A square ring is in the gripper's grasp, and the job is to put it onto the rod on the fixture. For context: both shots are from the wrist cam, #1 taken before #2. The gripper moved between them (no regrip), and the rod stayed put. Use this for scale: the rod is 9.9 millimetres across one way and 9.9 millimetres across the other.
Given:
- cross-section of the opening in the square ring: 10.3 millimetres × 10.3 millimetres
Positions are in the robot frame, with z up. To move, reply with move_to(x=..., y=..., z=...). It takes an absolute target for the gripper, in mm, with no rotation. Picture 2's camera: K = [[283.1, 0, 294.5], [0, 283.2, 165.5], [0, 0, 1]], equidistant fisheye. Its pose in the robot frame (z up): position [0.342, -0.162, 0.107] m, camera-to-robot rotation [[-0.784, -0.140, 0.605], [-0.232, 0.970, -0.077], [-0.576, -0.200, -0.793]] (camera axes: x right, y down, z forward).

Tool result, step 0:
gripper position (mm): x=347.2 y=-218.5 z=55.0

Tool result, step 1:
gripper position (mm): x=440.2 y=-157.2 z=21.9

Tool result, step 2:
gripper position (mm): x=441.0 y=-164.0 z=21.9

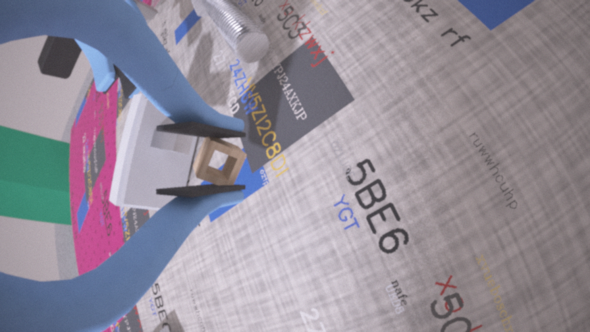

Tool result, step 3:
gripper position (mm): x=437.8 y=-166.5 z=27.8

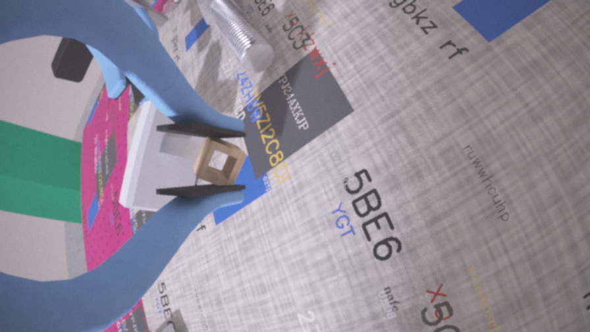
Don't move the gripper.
move_to(x=437.8, y=-166.5, z=27.8)
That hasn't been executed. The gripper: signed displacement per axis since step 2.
x=-3.2 y=-2.5 z=5.9
